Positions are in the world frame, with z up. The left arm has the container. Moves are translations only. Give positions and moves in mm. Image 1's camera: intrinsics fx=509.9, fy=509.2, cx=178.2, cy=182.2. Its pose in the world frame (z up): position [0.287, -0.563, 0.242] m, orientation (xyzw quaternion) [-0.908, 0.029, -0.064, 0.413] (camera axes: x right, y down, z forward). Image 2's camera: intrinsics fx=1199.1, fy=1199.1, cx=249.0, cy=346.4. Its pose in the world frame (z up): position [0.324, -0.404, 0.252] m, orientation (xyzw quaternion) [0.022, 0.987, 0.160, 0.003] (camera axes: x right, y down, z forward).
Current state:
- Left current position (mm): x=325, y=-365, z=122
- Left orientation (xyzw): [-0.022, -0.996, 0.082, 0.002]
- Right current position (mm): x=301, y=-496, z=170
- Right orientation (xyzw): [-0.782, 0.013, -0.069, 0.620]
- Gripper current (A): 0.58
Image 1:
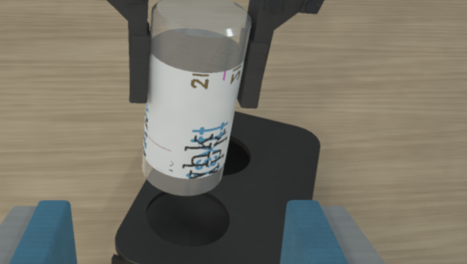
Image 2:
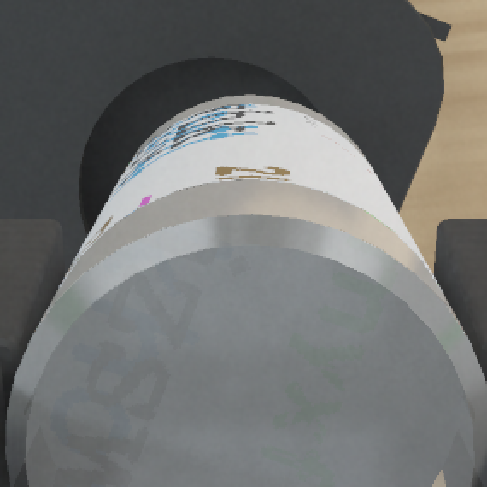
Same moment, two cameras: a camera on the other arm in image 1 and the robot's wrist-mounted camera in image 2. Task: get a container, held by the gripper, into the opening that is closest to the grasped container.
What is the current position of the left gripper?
x=325, y=-365, z=122
